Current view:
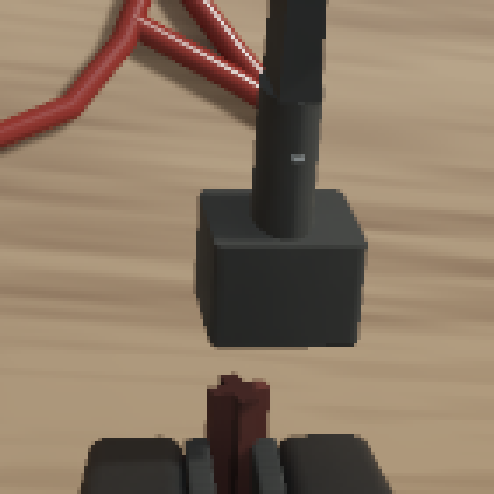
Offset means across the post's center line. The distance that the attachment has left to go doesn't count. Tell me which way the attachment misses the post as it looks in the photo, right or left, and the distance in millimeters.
Right, 2.8 millimeters
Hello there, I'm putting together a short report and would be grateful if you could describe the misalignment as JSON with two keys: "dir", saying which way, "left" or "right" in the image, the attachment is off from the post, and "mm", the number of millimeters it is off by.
{"dir": "right", "mm": 2.8}
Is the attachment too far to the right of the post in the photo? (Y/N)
Y
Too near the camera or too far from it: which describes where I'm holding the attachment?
Too far from it.
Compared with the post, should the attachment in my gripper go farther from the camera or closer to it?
It should go closer to the camera.
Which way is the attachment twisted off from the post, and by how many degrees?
Clockwise, 14°
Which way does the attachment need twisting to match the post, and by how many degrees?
Counterclockwise, 14°
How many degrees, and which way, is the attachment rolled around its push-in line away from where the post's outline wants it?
14° clockwise.
